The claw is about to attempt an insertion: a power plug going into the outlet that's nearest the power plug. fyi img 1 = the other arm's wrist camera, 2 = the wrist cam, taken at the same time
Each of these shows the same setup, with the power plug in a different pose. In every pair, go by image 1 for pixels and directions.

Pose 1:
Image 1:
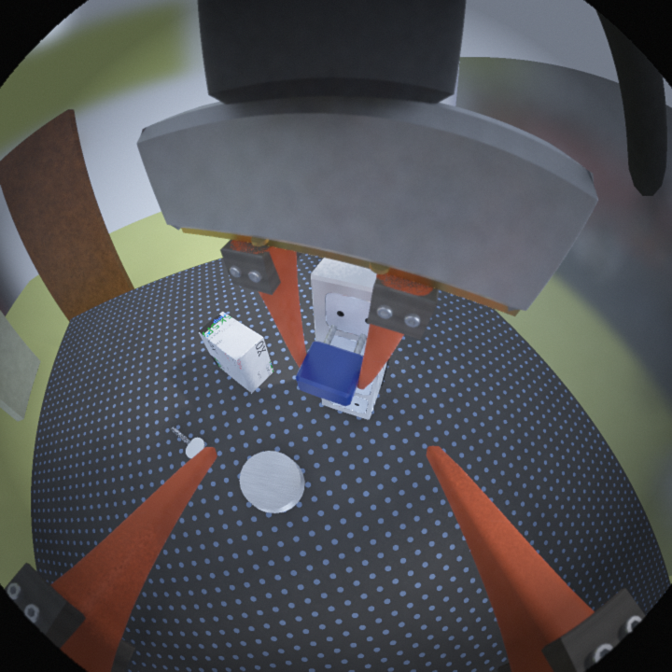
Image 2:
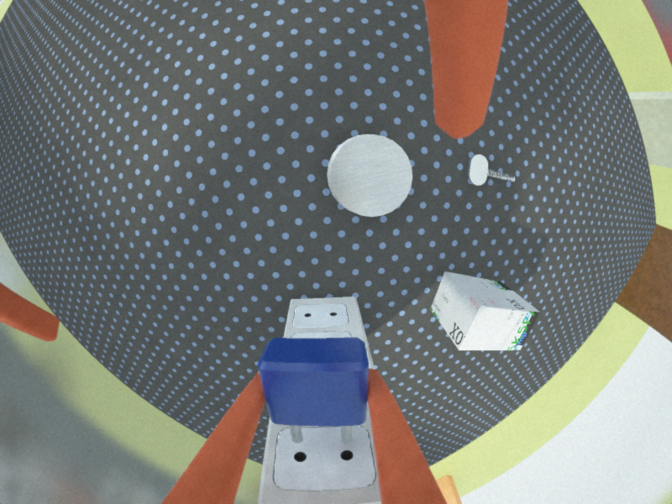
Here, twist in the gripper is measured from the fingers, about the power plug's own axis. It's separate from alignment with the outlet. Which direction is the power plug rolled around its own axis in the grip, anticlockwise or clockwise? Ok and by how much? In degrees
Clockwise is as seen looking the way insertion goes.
0°
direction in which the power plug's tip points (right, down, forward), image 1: [0.35, -0.78, 0.52]

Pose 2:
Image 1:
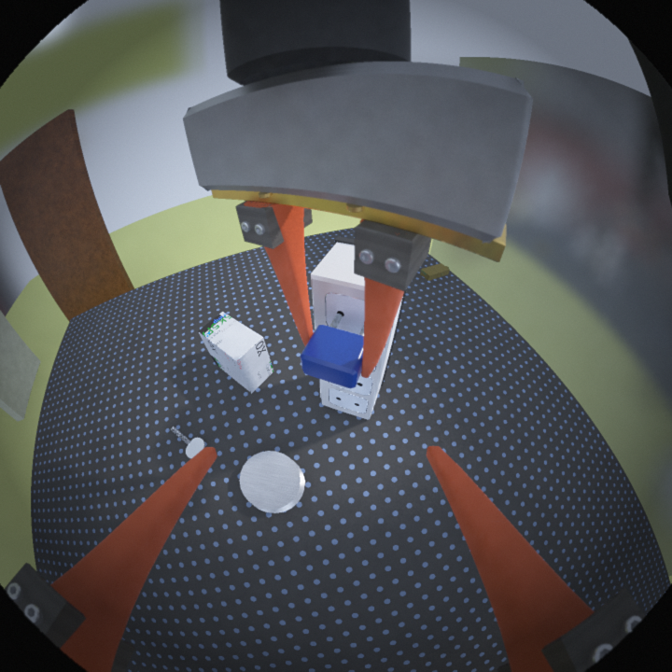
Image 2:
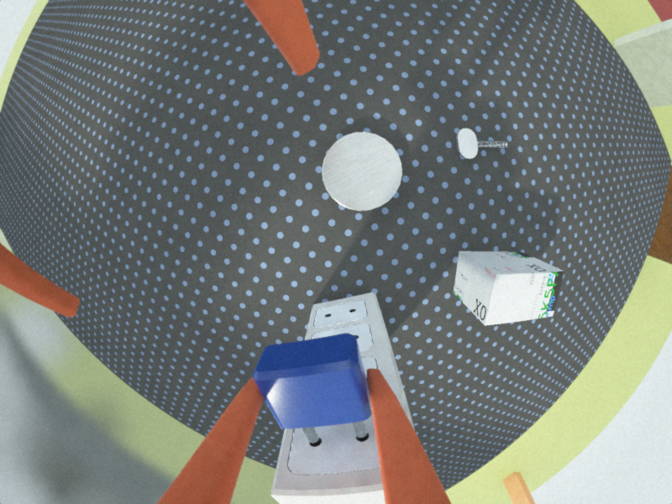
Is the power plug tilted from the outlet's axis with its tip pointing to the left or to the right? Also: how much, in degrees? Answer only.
0°
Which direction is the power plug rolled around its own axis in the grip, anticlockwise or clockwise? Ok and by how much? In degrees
1° clockwise
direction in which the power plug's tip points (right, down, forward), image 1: [0.35, -0.69, 0.63]

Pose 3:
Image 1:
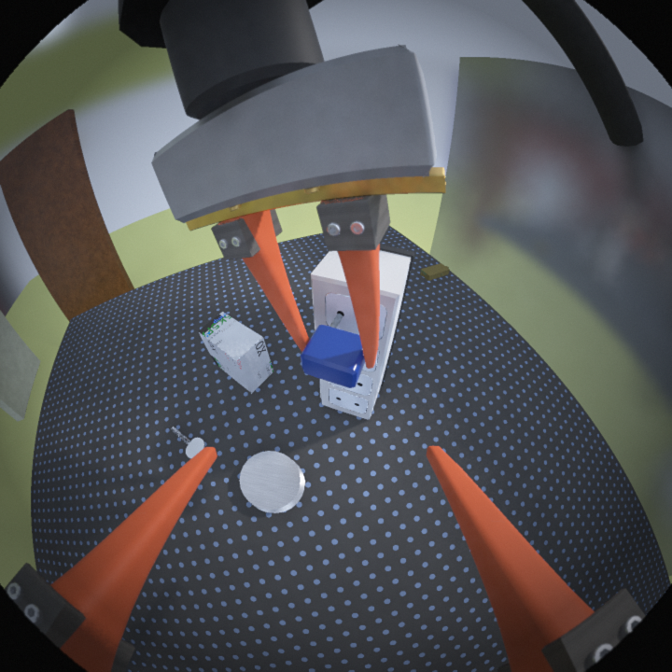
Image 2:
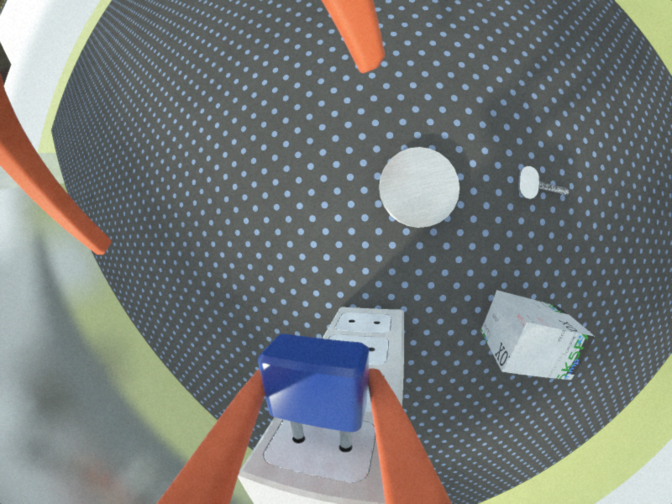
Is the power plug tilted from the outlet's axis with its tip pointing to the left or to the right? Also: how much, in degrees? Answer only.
0°
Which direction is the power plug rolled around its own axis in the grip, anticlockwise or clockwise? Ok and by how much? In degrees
13° clockwise
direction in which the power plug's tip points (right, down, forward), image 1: [0.36, -0.69, 0.63]

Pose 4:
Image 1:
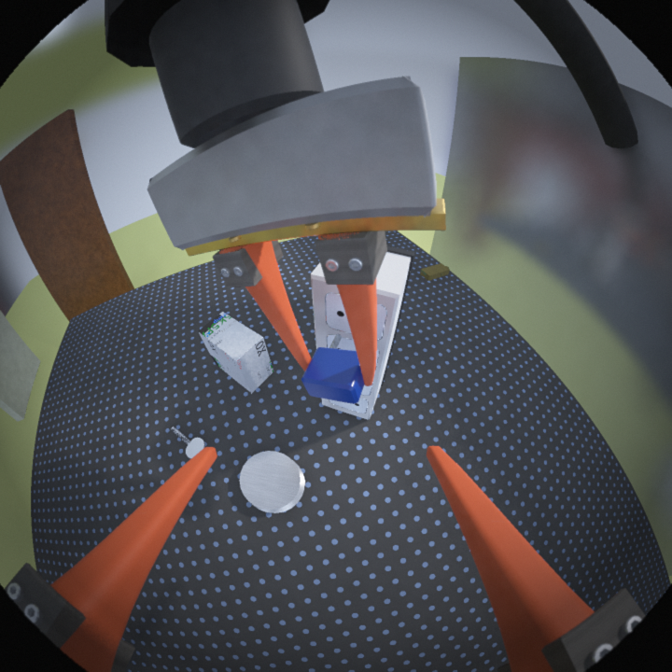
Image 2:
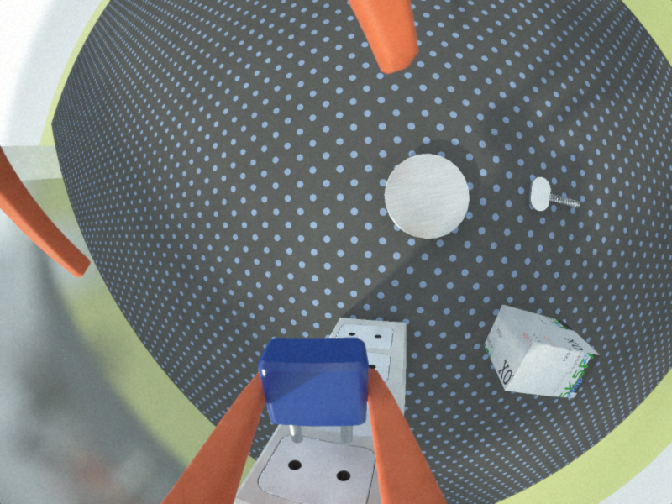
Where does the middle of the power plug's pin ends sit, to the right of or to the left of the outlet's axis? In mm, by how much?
4.1 mm right
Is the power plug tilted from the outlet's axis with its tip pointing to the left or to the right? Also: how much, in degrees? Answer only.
1° left
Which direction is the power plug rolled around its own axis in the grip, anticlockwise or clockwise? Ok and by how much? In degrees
0°
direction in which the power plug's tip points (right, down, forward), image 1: [0.33, -0.70, 0.64]

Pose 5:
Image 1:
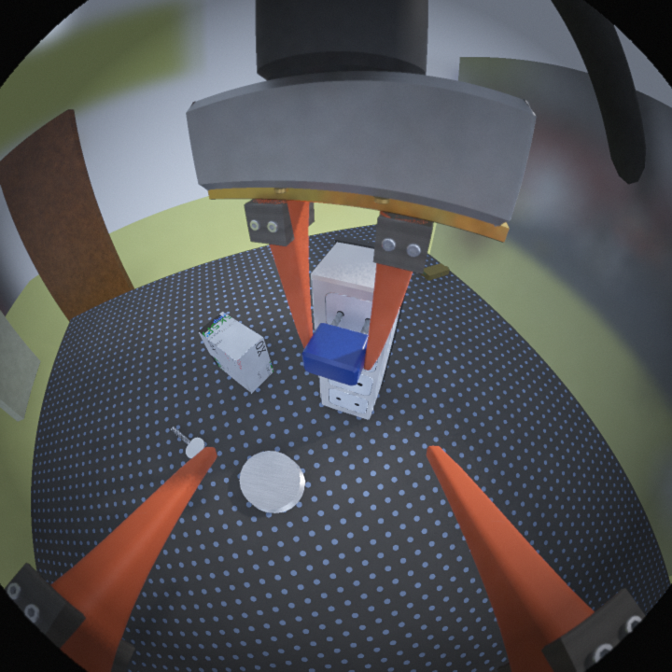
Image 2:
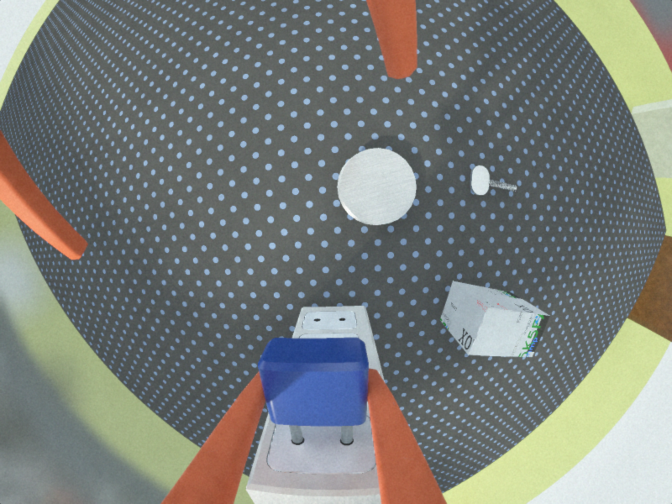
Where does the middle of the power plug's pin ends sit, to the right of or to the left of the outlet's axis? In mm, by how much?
0.0 mm
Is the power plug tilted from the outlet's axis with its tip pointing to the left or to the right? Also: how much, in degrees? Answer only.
0°
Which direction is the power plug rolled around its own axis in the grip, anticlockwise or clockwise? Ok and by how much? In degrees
0°
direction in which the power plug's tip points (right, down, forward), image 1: [0.35, -0.69, 0.63]

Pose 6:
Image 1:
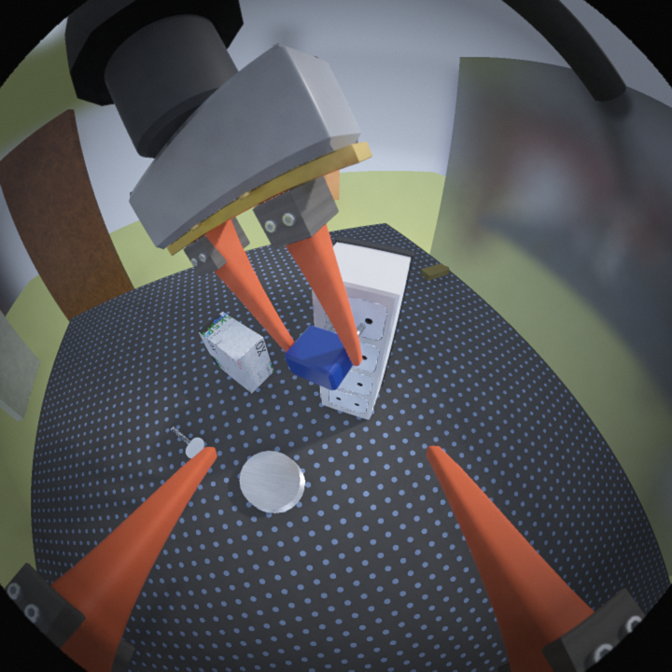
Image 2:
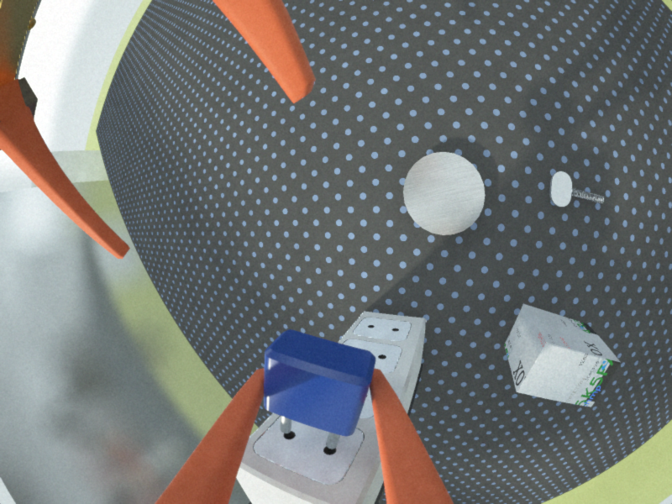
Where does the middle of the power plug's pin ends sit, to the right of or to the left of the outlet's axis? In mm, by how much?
1.8 mm left
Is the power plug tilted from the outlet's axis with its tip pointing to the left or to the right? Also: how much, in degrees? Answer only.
9° right
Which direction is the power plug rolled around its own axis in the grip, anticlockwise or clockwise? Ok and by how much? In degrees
14° clockwise
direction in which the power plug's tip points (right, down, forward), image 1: [0.52, -0.66, 0.54]
